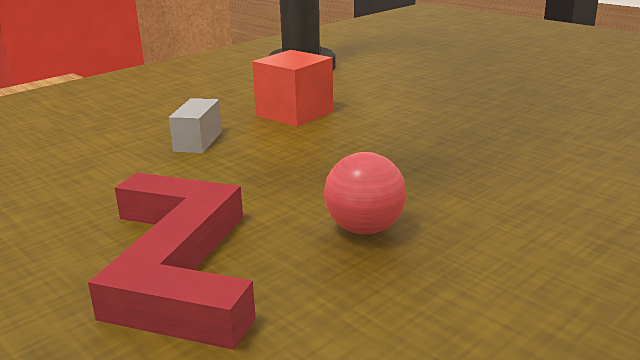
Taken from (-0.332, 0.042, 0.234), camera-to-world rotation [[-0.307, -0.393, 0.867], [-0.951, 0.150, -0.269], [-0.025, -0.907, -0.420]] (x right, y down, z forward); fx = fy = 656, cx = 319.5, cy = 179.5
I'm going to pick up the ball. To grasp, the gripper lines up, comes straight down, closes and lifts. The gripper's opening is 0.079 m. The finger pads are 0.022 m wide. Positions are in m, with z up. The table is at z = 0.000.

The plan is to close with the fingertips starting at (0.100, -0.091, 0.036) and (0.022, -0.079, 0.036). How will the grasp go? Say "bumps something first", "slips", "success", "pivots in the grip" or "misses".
slips
